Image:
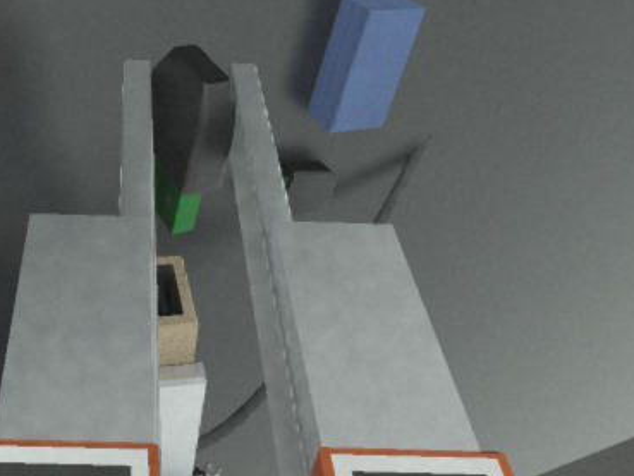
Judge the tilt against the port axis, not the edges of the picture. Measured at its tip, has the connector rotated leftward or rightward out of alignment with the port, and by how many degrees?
Leftward, 6°

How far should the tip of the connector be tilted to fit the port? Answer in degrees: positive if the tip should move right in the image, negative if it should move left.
+6°

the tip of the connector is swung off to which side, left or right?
left

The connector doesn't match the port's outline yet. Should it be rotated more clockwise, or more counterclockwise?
It should be rotated more clockwise.

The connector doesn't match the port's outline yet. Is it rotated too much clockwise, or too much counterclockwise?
It's rotated too much counterclockwise.

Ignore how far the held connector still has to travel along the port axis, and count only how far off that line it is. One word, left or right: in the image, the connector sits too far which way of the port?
left

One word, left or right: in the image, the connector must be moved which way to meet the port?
right

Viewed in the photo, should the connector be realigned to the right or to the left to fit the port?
Right

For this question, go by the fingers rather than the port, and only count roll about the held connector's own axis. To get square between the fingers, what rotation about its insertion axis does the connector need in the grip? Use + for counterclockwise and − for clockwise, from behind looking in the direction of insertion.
-27°

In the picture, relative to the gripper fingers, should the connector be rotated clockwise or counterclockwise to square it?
It should be rotated clockwise.

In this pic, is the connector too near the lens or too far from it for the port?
Too far

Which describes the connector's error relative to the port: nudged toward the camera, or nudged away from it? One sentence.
It's nudged away from the camera.
